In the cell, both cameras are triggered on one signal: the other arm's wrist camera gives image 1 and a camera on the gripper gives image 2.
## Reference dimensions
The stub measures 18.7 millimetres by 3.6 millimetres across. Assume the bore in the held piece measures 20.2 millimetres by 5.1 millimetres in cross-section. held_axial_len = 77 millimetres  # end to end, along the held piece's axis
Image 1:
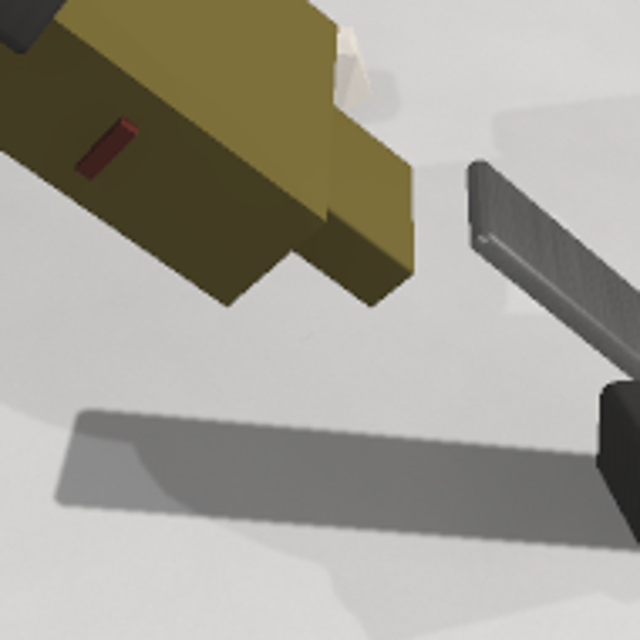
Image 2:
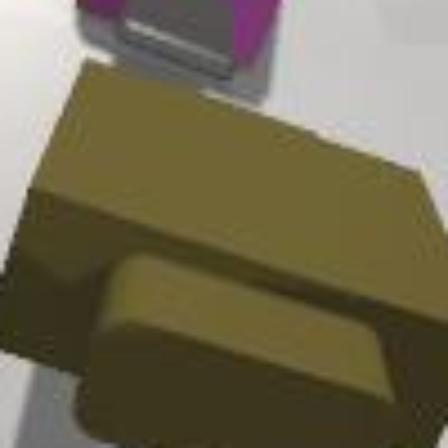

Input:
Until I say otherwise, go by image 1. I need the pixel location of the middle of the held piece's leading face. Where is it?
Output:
x=393, y=234
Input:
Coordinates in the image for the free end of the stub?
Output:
x=473, y=199
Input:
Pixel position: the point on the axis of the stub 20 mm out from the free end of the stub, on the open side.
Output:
x=367, y=110
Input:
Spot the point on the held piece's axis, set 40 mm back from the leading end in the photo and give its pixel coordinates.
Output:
x=145, y=47
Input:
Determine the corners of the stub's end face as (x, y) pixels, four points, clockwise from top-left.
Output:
x=466, y=166, x=476, y=159, x=481, y=234, x=470, y=241
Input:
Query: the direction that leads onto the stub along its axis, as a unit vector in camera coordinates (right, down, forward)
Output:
[0.74, 0.57, 0.35]
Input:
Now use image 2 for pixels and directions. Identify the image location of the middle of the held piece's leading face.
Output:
x=232, y=132
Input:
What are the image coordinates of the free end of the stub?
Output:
x=175, y=51
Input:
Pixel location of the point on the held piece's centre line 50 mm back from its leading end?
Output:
x=234, y=282
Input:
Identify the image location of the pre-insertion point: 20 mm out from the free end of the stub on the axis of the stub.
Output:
x=172, y=85
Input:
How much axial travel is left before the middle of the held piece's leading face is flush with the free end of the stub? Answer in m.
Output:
0.0092 m
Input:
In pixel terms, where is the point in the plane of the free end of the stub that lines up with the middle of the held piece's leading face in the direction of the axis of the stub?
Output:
x=230, y=114
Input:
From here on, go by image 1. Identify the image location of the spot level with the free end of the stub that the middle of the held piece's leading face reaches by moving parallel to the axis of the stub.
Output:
x=443, y=274
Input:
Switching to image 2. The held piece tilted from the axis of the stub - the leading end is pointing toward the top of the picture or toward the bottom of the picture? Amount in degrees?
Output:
up, 1 deg
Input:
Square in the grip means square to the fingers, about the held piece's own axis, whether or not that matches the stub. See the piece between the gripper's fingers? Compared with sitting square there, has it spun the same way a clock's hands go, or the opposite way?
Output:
It has spun the same way as a clock's hands, by 20°.
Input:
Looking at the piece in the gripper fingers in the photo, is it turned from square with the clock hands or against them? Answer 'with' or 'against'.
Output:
with
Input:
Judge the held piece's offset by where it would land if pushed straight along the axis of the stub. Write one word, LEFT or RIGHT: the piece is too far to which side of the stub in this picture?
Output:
RIGHT
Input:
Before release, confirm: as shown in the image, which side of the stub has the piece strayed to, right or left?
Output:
Right
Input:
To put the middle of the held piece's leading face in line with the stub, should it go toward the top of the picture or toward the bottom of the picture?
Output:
up
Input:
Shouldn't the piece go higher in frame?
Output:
Yes
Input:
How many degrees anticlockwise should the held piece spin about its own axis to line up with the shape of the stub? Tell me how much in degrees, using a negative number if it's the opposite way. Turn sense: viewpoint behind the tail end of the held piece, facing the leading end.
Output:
-2
